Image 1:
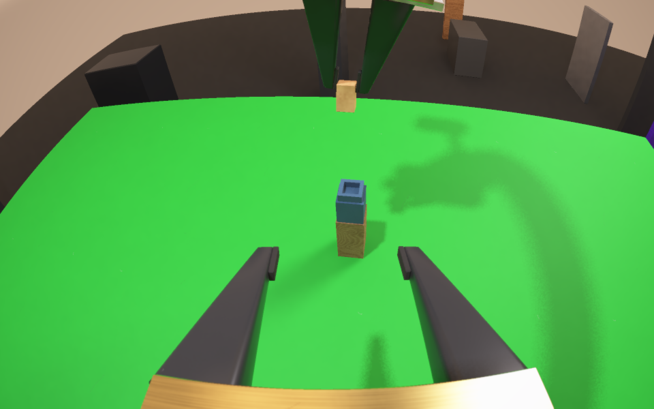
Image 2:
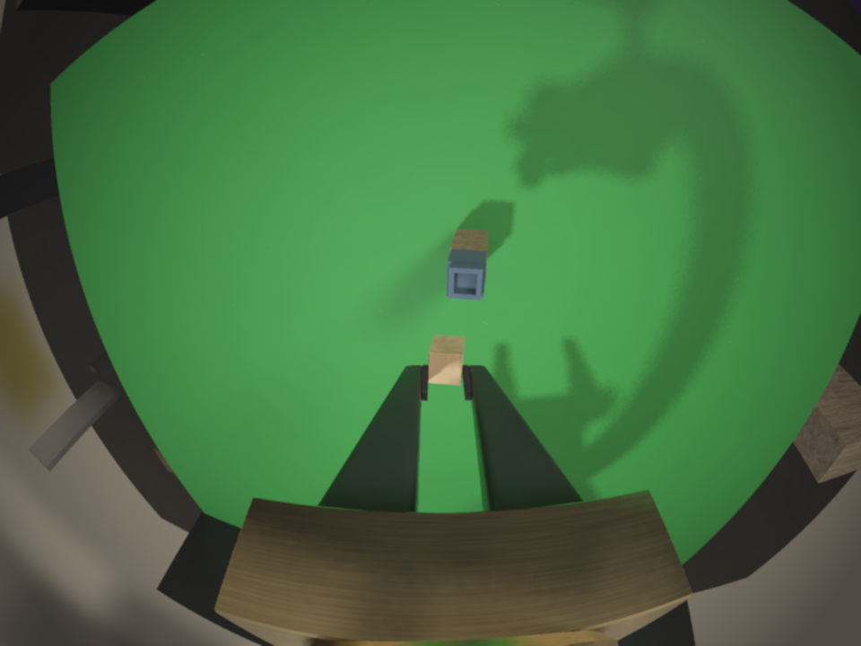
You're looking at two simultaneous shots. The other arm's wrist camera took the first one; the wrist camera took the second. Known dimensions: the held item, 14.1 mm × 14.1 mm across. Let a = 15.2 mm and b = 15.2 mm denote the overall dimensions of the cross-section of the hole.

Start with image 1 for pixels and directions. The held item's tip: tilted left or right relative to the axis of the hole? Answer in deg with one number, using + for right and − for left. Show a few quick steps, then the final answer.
Tip at [346, 109]
20 mm back along its center line: [346, 85]
If it were straight, that would be at [345, 87]
The difference has a component of 1.4 px right
At about 1.3 px/mm, that's 1.4 / 1.3 = 1.1 mm
Its tail end leans asin(1.1 / 20) = 3° that way, so its tip points left
Answer: -3
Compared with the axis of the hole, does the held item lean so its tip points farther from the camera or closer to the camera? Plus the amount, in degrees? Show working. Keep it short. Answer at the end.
If it were straight, the held item would be seen about 59° from end-on
It's seen about 69° from end-on
Its tail end leans 69 - 59 = 10° farther from the camera, so its tip points closer to the camera
Answer: 10° closer
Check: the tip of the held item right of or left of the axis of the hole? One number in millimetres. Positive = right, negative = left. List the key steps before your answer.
Tip at [346, 109], hole at [351, 187]
Gap along the axis ≈ 85.6 mm
Pushed straight in, it lands at [349, 185]
Its miss has a component of 2.0 px left
Scale that way ≈ 1.05 px/mm
Offset = 2.0 / 1.05 = 1.9 mm
Answer: -1.9
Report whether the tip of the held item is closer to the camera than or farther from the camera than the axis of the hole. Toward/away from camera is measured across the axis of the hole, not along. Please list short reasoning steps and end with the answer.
Image 1: tip at [346, 109], hole at [351, 187]
Image 2: tip at [448, 349], hole at [465, 284]
Let g be the gap along the axis, d the offset away from image 1's camera, and s the offset to the right in image 1
s ≈ -2.0 mm
In image 1 it looks 62.8 mm out along the axis: 0.71 g + 0.7 d = 62.8
In image 2 it looks 31.5 mm out along the axis: 0.39 g - 0.89 d - 0.23 s = 31.5
Solving: g = 85.8 mm, d = 2.7 mm
Answer: farther
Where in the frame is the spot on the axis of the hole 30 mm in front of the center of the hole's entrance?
[350, 163]
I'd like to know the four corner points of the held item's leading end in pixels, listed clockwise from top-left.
[338, 105], [356, 106], [354, 112], [336, 111]
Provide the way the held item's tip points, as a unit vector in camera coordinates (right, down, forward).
[0.01, 0.80, 0.59]
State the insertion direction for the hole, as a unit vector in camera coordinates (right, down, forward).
[0.07, 0.68, 0.73]
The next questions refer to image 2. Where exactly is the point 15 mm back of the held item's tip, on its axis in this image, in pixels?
[446, 362]
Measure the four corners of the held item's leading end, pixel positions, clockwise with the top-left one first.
[434, 334], [464, 336], [462, 364], [433, 362]
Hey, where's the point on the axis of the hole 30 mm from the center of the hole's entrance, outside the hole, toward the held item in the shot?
[462, 303]
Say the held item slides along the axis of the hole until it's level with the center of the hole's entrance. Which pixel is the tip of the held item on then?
[461, 281]
